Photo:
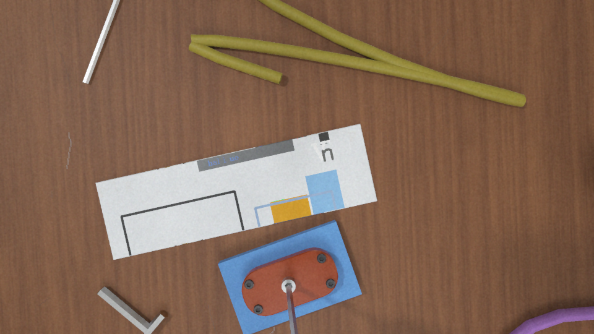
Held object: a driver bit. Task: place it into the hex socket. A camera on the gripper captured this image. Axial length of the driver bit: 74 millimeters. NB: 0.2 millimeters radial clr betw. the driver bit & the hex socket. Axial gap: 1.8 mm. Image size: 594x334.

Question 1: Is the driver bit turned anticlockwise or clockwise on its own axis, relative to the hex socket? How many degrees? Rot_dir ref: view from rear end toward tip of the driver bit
Hard to tell from this view: probably between 26 deg clockwise and 12 deg anticlockwise. A closer look or another angle would help.
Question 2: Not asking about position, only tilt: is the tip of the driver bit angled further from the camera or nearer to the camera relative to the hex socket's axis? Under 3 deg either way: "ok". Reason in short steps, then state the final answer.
Tip at [288, 287]
30 mm back along its center line: [293, 323]
If it were straight, that would be at [287, 316]
The difference has a component of 6.6 px further from the camera
At about 2.51 px/mm, that's 6.6 / 2.51 = 2.6 mm
Its rear end leans asin(2.6 / 30) = 5° that way, so its tip points nearer to the camera
=> nearer
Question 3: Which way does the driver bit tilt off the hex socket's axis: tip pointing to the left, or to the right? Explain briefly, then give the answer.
Tip at [288, 287]
30 mm back along its center line: [293, 323]
If it were straight, that would be at [287, 316]
The difference has a component of 6.3 px to the right
At about 2.52 px/mm, that's 6.3 / 2.52 = 2.5 mm
Its rear end leans asin(2.5 / 30) = 5° that way, so its tip points to the left
=> left
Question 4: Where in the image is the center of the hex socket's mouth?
[288, 286]
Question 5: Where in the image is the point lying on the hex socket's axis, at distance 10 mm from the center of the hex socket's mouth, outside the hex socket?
[288, 294]
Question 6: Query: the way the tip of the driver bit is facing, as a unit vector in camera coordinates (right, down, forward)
[-0.08, -0.11, 0.99]
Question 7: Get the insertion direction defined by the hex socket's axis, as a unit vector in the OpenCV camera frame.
[0.00, -0.01, 1.00]
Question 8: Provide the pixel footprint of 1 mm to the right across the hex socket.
2.0
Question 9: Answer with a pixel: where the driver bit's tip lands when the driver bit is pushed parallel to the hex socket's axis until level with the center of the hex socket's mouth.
[288, 286]
